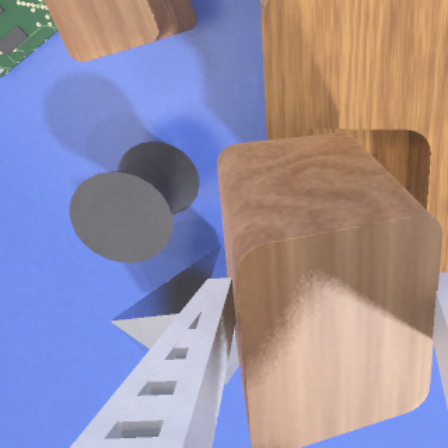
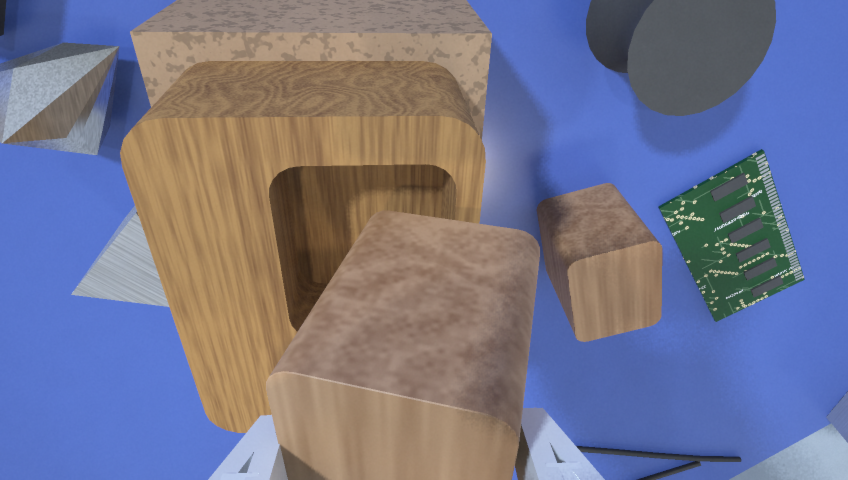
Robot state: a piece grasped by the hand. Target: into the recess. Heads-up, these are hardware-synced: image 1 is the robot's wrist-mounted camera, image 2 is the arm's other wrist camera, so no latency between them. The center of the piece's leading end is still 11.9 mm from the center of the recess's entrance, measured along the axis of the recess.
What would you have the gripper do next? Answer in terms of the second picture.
Swing the piece's tail end 19 degrees right and 2 degrees away from the camera, pivoting on its leading end. Shift the piece 17 mm left and 5 mm towards the camera. Then guide it straight in.
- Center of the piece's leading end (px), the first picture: [292, 218]
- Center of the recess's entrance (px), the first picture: [358, 209]
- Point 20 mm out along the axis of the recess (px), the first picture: [360, 250]
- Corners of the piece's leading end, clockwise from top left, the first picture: [214, 145], [357, 130], [355, 276], [229, 303]
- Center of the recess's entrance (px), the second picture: [367, 260]
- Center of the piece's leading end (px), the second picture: [447, 305]
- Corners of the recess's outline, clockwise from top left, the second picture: [264, 166], [458, 163], [446, 332], [292, 339]
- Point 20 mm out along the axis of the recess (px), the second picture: [367, 322]
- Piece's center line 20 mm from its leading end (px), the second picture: [425, 375]
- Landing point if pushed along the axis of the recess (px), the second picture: [441, 271]
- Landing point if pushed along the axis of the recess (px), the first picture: [297, 196]
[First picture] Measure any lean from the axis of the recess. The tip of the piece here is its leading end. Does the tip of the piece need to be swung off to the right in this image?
Yes.
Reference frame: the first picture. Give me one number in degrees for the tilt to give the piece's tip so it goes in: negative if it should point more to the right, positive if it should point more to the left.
-19°
